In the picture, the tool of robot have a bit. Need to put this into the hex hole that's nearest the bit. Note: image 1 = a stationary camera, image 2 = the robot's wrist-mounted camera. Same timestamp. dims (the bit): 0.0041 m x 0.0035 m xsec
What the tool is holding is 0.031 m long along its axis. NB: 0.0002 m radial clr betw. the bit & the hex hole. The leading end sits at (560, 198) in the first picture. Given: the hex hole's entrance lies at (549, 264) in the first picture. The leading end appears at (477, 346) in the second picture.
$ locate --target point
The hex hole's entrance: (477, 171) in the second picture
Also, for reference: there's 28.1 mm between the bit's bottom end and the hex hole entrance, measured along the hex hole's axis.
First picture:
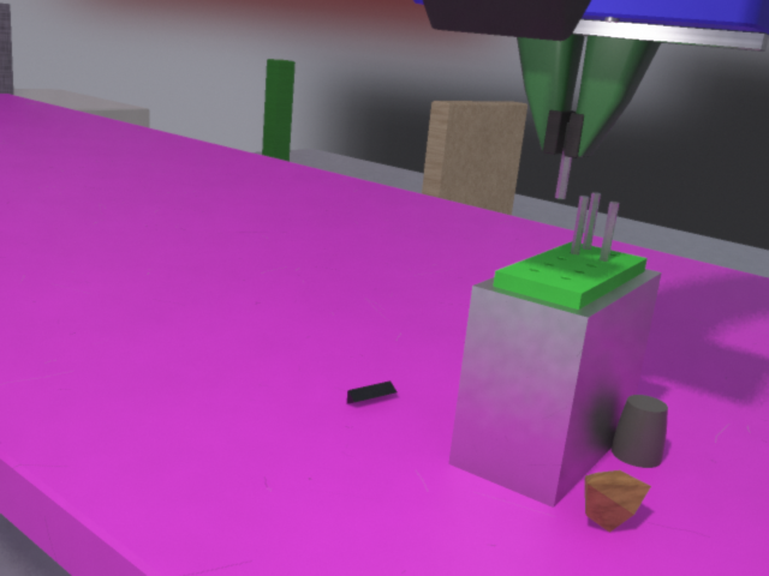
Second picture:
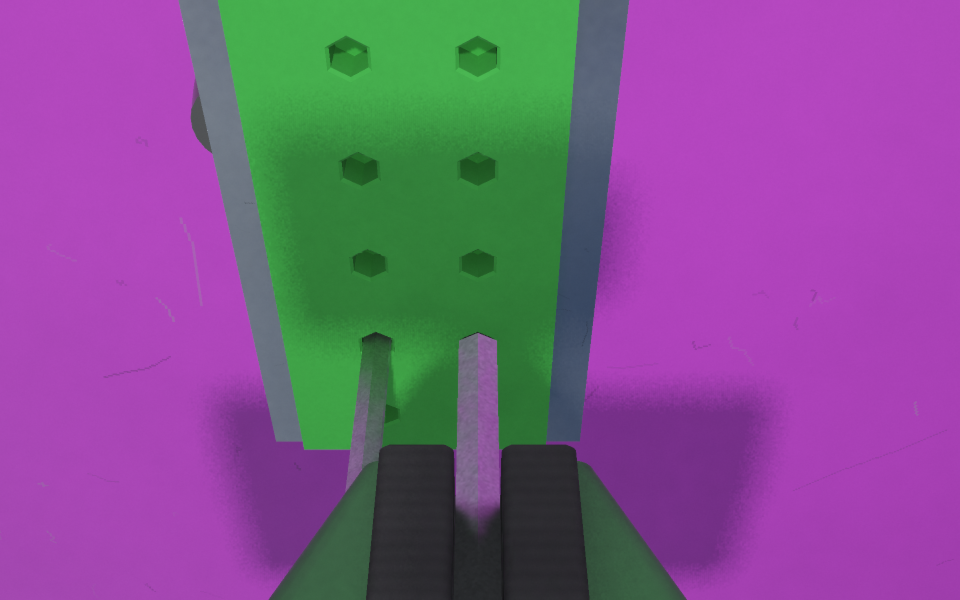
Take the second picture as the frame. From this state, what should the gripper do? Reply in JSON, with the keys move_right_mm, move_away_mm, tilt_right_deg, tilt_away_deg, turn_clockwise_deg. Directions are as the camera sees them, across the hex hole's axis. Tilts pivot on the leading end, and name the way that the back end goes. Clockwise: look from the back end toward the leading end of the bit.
{"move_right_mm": 0.0, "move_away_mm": 0.0, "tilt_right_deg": 0, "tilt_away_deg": 0, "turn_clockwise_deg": 0}

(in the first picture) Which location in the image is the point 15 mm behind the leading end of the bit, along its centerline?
(566, 162)

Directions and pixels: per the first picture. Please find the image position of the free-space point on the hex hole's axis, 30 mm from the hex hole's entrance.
(560, 194)

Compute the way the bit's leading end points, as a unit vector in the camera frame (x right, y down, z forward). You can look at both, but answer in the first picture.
[-0.10, 0.95, 0.30]

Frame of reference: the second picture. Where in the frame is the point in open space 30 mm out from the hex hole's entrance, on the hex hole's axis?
(477, 360)

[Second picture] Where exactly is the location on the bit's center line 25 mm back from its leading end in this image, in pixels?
(477, 582)

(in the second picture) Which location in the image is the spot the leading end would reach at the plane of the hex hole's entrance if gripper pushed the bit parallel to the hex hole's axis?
(477, 171)

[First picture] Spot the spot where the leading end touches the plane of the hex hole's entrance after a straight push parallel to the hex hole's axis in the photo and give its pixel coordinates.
(549, 264)

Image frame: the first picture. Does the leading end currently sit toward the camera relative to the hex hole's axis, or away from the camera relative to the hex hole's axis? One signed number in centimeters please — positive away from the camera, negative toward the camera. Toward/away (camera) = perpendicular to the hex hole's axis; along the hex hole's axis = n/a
0.0
